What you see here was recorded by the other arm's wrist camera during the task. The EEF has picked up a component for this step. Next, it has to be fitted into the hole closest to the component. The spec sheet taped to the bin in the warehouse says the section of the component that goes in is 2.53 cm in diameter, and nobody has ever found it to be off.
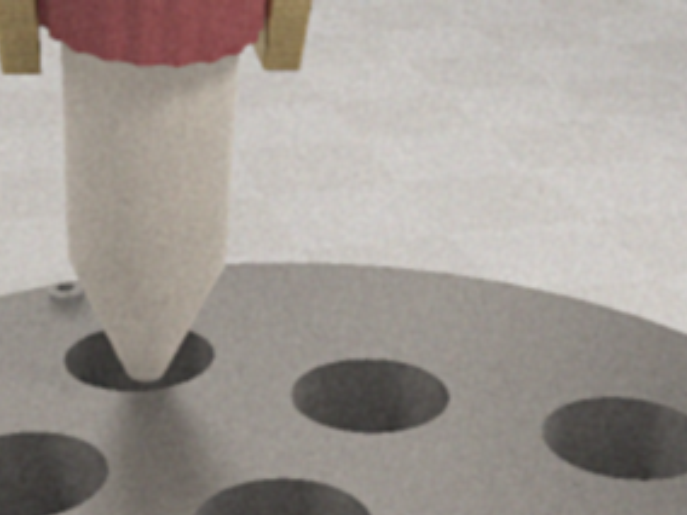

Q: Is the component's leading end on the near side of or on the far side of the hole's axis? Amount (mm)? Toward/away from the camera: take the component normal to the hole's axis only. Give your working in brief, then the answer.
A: Lower end at (145, 370), hole at (139, 356)
Gap along the axis ≈ 0.7 mm
Pushed straight in, it lands at (145, 373)
Its miss has a component of 18.0 px to the near side
Scale that way ≈ 2.63 px/mm
Offset = 18.0 / 2.63 = 6.8 mm
Answer: near side, 6.8 mm
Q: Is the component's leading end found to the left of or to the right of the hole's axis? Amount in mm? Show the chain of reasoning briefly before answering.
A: Lower end at (145, 370), hole at (139, 356)
Gap along the axis ≈ 0.7 mm
Pushed straight in, it lands at (145, 373)
Its miss has a component of 4.6 px right
Scale that way ≈ 5.81 px/mm
Offset = 4.6 / 5.81 = 0.8 mm
Answer: right, 0.8 mm
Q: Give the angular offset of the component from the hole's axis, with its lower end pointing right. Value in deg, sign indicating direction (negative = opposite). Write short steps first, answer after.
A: Lower end at (145, 370)
50 mm back along its center line: (149, 87)
If it were straight, that would be at (123, 68)
The difference has a component of 24.4 px right
At about 6.82 px/mm, that's 24.4 / 6.82 = 3.6 mm
Its tail end leans asin(3.6 / 50) = 4° that way, so its lower end points left
Answer: -4
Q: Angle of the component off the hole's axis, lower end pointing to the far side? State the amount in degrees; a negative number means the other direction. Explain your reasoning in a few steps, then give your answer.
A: If it were straight, the component would be seen about 63° from end-on
It's seen about 54° from end-on
Its tail end leans 63 - 54 = 9° to the near side, so its lower end points to the far side
Answer: 9
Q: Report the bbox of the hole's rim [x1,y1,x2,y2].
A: [64, 323, 214, 391]
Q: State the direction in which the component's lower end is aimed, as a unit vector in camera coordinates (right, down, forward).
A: [-0.08, 0.72, 0.69]
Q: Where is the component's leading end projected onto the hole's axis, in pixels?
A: (139, 352)
